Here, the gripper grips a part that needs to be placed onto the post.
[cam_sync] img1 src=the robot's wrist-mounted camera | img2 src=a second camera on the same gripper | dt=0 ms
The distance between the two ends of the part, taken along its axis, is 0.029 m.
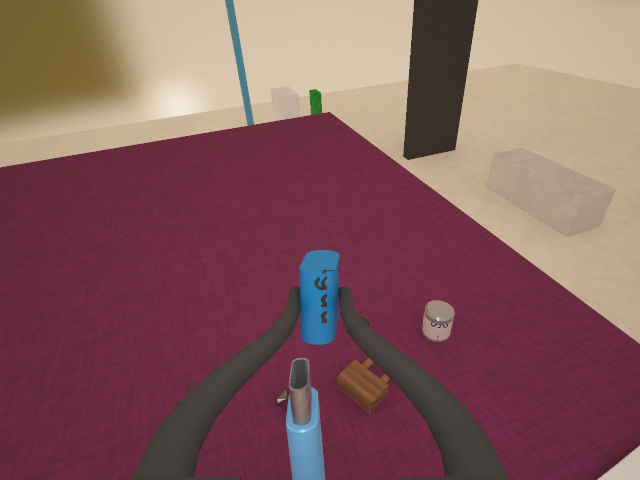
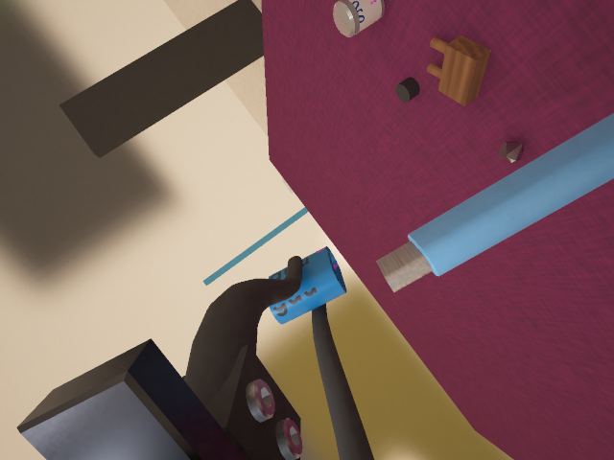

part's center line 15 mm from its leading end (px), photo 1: (320, 293)
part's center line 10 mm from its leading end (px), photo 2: (315, 278)
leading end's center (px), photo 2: (336, 268)
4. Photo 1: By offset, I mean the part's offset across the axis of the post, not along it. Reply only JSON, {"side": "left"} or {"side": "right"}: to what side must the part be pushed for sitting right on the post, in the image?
{"side": "left"}
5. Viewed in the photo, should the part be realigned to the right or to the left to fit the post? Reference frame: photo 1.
Left
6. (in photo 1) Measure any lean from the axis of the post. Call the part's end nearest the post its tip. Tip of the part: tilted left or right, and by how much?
Left by 4°
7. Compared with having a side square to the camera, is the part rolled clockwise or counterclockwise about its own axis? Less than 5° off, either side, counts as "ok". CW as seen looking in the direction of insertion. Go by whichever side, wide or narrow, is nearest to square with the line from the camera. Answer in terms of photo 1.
clockwise
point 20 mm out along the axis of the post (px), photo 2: (340, 301)
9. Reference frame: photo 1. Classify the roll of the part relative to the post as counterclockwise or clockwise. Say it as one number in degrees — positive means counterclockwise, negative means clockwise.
-8
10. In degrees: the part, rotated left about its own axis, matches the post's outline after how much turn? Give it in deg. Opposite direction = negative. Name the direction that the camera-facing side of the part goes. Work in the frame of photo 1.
-8
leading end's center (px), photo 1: (320, 326)
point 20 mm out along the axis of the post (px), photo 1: (294, 328)
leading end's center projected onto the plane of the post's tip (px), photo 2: (368, 249)
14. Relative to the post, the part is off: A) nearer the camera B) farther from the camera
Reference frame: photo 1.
B
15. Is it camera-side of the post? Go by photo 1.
No.
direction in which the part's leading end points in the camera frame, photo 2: [0.87, -0.47, -0.14]
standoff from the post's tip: 15 mm
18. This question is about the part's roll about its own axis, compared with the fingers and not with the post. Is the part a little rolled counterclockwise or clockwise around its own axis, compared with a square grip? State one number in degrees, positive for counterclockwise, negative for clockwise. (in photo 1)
-8
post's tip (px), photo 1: (299, 373)
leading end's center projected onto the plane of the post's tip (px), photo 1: (322, 358)
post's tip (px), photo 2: (384, 275)
